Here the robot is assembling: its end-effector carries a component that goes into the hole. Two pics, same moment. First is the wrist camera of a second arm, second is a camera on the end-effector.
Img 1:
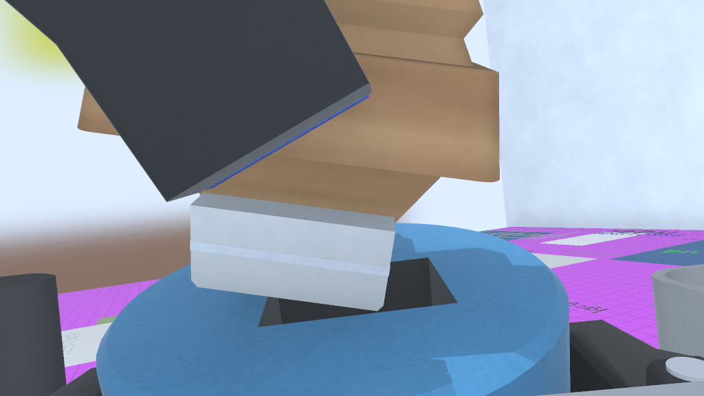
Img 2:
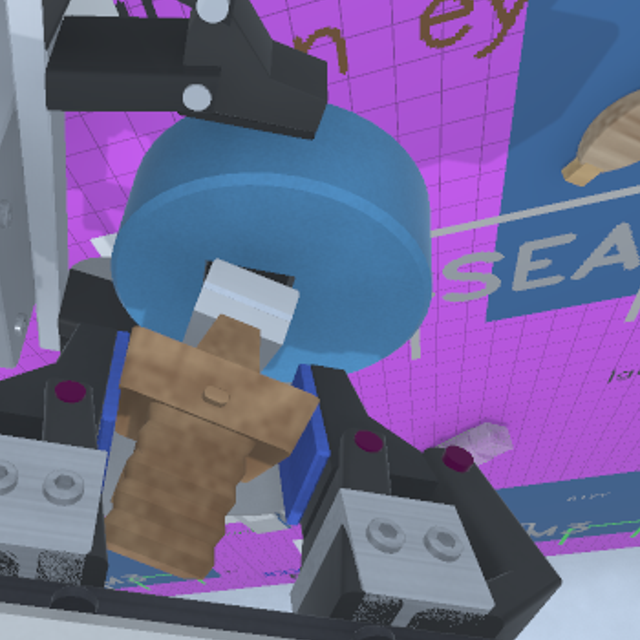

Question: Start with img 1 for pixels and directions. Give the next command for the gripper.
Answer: Swing the component's tail end 11.6 deg left and 10.6 deg away from the camera, pivoting on its tip. Roll it 6.2 deg counterclockwise, as seen from its tail end. Move the component 8 mm right. Then push it straight in.
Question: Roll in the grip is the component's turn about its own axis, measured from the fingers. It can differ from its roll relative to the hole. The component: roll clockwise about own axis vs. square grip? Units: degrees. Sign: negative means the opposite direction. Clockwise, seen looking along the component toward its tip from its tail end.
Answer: -1.9
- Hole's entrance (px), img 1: (354, 287)
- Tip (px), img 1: (297, 268)
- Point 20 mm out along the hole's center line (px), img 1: (338, 149)
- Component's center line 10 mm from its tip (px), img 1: (303, 202)
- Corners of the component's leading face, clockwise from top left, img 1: (234, 234), (378, 253), (377, 311), (197, 287)
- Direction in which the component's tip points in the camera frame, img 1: [-0.11, 0.93, 0.35]
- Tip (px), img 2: (244, 299)
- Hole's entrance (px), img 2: (241, 306)
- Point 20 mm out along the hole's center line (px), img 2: (228, 388)
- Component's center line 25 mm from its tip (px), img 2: (201, 414)
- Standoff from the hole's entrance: 4 mm
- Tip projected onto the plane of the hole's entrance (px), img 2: (247, 284)
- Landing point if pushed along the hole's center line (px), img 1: (301, 293)
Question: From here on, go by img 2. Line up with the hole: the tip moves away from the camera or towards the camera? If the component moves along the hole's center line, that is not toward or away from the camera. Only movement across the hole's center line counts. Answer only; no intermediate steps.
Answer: Away
